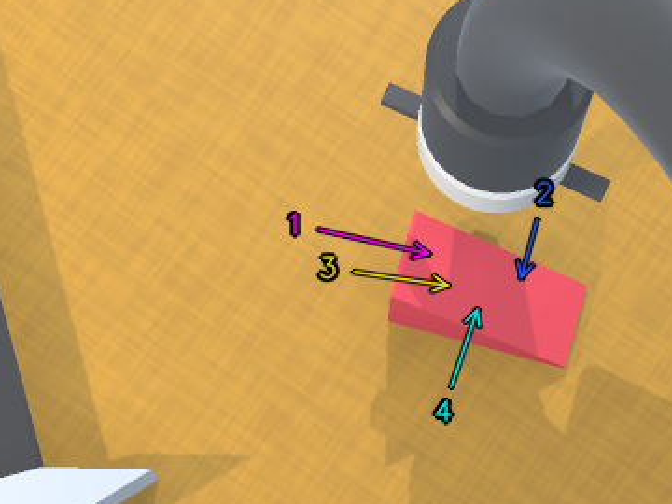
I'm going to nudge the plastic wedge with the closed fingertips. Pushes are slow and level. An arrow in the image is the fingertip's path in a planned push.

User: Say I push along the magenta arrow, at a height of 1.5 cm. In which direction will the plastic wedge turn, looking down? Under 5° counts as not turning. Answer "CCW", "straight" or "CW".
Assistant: CW
